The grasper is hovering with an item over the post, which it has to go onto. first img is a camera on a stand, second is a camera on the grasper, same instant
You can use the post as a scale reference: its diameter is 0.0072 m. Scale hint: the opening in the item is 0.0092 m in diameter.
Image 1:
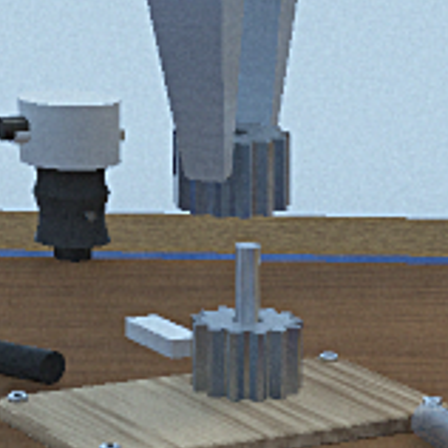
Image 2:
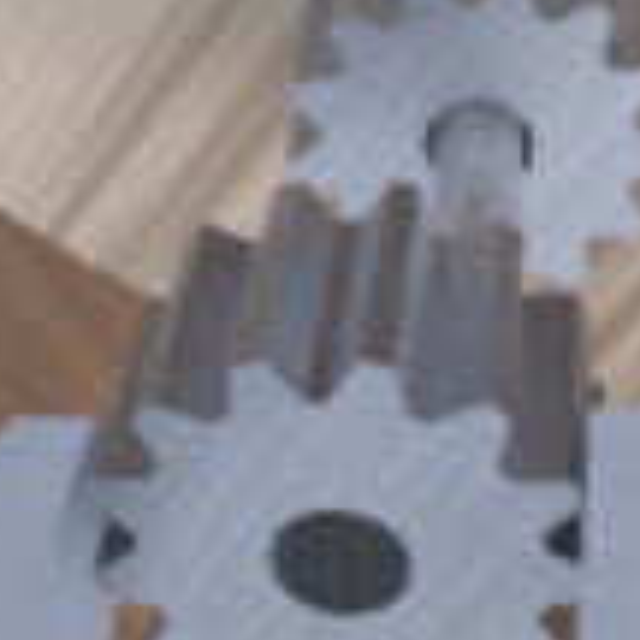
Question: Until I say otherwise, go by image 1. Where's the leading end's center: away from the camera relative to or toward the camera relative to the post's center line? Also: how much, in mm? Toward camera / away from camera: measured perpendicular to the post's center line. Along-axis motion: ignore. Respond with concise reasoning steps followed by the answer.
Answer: Image 1: leading end at (232, 205), post at (247, 245)
Image 2: leading end at (369, 373), post at (472, 296)
Let g be the gap along the axis, d the offset away from image 1's camera, and s the offset to the right in image 1
s ≈ -4.5 mm
In image 1 it looks 10.6 mm out along the axis: 0.98 g + 0.2 d = 10.6
In image 2 it looks -7.0 mm across the axis (right is positive): 0.89 d + 0.45 s = -7.0
Solving: g = 12.0 mm, d = -5.6 mm
Answer: 5.6 mm toward
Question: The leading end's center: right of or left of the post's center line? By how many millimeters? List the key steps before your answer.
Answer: Leading end at (232, 205), post at (247, 245)
Gap along the axis ≈ 11.9 mm
Pushed straight on, it lands at (231, 249)
Its miss has a component of 15.9 px left
Scale that way ≈ 3.5 px/mm
Offset = 15.9 / 3.5 = 4.5 mm
Answer: 4.5 mm left
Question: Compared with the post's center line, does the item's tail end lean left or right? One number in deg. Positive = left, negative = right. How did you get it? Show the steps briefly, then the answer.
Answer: Leading end at (232, 205)
10 mm back along its center line: (231, 168)
If it were straight, that would be at (232, 168)
The difference has a component of 0.8 px left
At about 3.58 px/mm, that's 0.8 / 3.58 = 0.2 mm
Its tail end leans asin(0.2 / 10) = 1° that way, so its leading end points right
Answer: 1
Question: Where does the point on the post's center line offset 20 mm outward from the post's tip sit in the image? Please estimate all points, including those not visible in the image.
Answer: (248, 172)
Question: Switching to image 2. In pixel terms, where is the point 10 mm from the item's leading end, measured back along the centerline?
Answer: (355, 465)
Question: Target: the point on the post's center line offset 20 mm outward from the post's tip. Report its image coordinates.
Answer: (466, 470)
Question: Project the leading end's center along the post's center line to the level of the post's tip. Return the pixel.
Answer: (379, 274)
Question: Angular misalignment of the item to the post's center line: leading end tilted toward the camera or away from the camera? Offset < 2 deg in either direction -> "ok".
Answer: ok
